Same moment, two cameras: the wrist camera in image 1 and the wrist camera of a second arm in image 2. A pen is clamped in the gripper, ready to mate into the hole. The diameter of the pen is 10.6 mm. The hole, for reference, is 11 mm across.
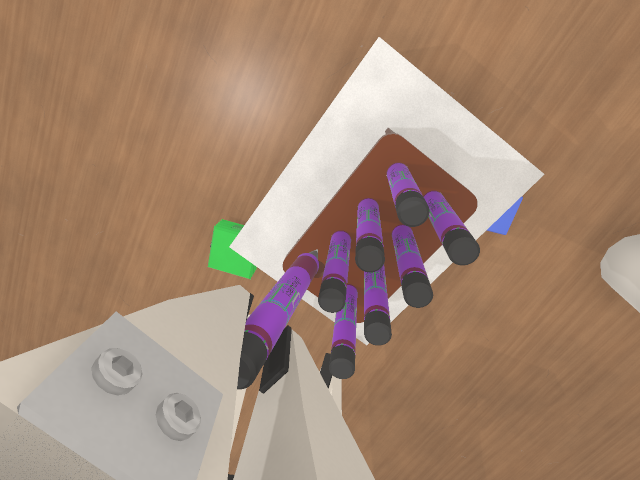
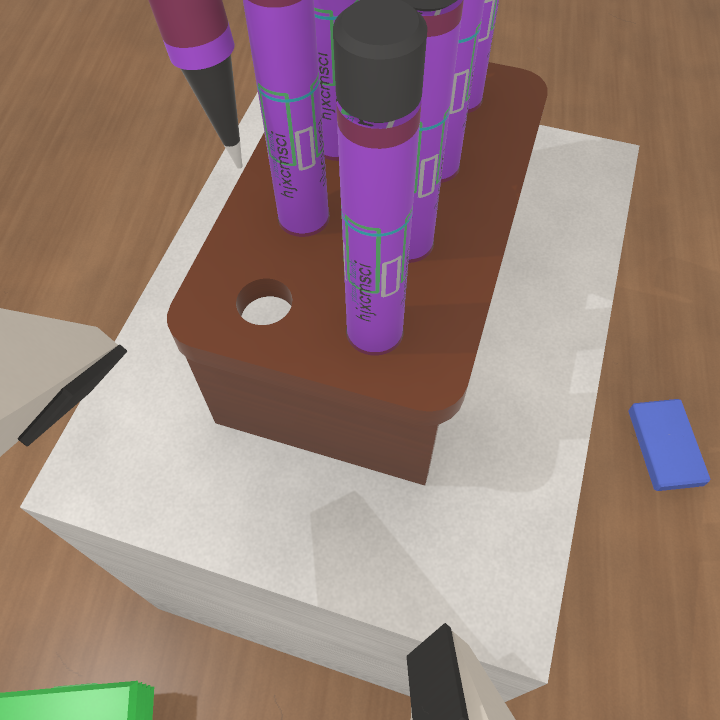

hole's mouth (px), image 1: (315,269)
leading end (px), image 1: (317,250)
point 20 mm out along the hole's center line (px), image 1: (311,286)
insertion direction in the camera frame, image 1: [0.14, -0.36, 0.92]
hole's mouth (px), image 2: (264,301)
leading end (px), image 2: (239,166)
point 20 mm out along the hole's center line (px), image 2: (249,234)
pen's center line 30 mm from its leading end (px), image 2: (189,10)
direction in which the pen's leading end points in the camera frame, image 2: [0.12, 0.57, 0.81]
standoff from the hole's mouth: 0.0172 m
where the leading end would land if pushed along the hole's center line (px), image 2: (252,227)
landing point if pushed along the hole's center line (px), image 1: (320,237)
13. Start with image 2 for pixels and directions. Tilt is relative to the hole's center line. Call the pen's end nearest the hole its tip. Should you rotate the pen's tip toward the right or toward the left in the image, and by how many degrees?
Toward the left, 5°
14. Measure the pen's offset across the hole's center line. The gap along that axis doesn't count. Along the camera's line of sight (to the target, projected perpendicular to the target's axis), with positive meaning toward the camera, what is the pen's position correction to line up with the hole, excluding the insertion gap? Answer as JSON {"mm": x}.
{"mm": 19.0}
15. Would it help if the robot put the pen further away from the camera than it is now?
No
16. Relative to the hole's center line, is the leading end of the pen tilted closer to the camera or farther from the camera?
closer
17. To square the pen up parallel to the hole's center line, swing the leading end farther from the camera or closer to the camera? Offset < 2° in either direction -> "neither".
farther
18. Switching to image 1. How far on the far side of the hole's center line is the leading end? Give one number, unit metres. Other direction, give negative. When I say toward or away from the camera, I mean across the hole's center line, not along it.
-0.0189
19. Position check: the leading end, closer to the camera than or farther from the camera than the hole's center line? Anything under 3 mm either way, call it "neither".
closer
